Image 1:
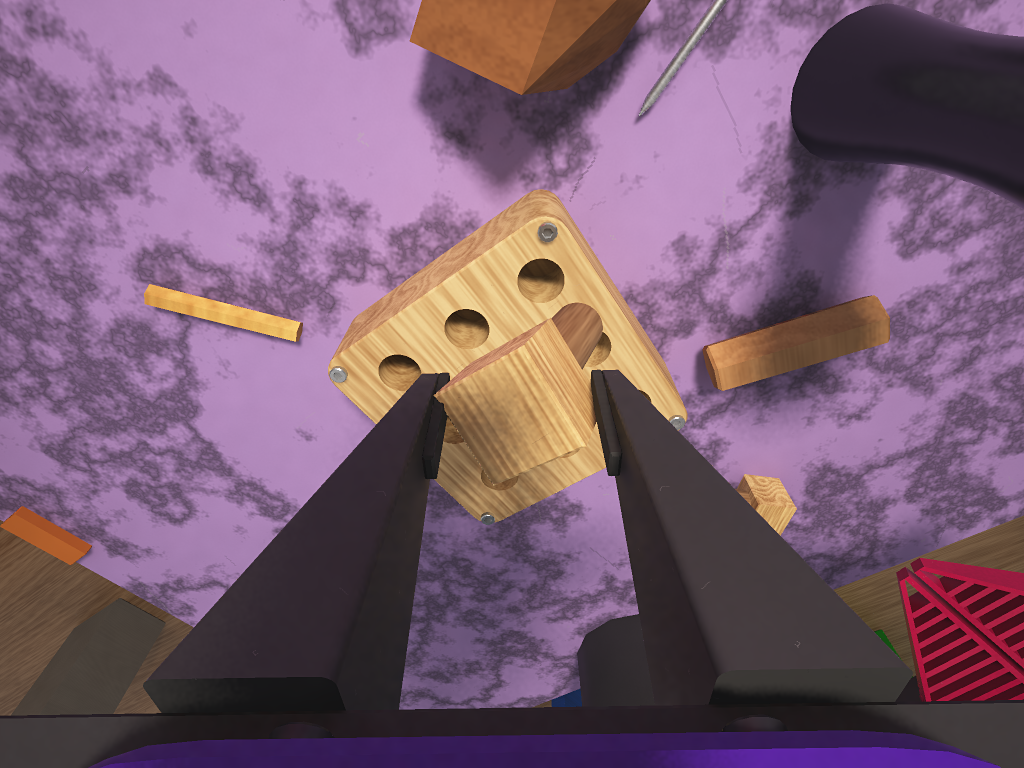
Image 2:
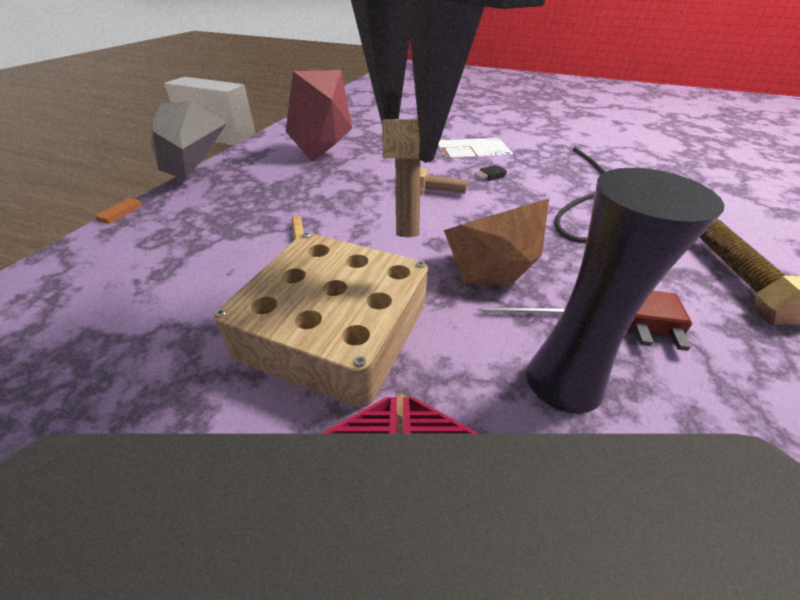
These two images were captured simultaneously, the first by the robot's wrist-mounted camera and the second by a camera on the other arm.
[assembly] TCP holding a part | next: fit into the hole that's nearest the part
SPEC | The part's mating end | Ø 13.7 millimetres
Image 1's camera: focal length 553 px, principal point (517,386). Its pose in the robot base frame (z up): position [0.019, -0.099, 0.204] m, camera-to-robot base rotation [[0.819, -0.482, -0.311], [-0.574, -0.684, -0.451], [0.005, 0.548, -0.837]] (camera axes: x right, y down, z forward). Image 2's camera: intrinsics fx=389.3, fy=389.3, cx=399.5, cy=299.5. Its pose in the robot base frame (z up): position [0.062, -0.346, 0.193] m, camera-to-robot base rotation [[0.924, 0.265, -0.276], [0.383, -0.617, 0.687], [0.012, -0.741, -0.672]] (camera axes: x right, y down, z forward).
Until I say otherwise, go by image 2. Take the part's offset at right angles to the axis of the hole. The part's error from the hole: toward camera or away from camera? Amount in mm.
Toward camera, 7.0 mm.

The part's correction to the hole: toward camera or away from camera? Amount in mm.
Away from camera, 7.0 mm.

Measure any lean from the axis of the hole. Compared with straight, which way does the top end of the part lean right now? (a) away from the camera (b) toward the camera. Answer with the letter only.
a

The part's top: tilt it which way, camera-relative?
Toward the camera.

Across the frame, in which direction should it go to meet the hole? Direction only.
left

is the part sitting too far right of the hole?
yes

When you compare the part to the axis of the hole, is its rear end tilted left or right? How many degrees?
Left, 1.4 degrees

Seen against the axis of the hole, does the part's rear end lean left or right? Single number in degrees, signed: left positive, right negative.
+1.4
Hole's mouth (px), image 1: (540,281)
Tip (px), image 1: (577,327)
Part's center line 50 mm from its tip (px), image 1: (524,397)
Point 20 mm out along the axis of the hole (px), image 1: (543,307)
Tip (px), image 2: (407,234)
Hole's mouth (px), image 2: (398,272)
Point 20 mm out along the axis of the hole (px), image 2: (399,246)
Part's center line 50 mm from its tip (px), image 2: (407,142)
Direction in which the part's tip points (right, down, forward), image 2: [0.01, 0.93, 0.37]
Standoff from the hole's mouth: 33.2 mm
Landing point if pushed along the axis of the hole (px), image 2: (406,279)
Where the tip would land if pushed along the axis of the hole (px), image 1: (567,280)
